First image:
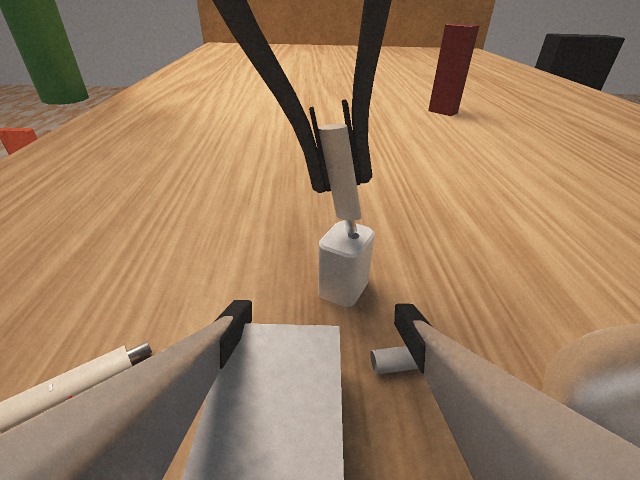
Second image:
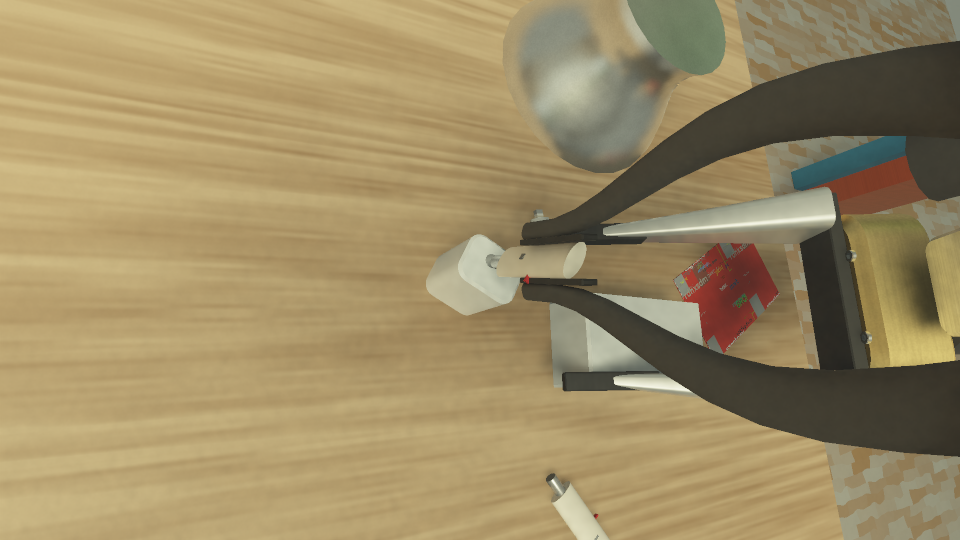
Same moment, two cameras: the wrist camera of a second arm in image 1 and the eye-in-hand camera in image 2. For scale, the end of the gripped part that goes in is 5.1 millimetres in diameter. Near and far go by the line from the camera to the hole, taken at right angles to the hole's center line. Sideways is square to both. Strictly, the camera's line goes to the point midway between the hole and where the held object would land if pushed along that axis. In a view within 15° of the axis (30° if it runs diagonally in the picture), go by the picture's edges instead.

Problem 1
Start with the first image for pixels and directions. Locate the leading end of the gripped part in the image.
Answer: (351, 231)
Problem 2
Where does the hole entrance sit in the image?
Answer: (353, 235)
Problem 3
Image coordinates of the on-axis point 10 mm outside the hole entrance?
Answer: (355, 217)
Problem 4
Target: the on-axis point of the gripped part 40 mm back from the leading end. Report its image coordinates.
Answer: (336, 150)
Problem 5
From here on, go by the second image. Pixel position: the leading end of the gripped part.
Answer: (496, 262)
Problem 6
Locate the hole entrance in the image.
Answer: (491, 260)
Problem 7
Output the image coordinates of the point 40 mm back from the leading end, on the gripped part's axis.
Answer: (555, 260)
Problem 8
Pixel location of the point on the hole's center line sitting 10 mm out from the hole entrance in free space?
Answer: (505, 254)
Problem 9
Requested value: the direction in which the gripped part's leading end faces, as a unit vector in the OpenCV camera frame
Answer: [-0.44, 0.00, 0.90]
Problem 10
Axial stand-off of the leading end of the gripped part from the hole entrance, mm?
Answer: 2.6 mm
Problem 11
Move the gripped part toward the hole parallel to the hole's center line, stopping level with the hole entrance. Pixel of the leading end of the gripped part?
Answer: (492, 263)
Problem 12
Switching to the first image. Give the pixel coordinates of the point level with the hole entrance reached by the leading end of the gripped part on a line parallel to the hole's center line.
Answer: (351, 235)
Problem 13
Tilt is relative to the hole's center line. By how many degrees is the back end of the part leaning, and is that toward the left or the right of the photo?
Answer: 13°, toward the left.
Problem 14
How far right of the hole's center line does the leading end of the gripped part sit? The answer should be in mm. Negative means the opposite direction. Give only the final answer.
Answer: -1.1
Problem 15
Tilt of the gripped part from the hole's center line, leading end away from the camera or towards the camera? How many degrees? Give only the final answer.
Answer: 0 deg
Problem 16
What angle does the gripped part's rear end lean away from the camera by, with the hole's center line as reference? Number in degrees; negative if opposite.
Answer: 0
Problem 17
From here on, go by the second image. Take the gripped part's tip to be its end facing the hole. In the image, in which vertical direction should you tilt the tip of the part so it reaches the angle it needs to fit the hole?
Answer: Down
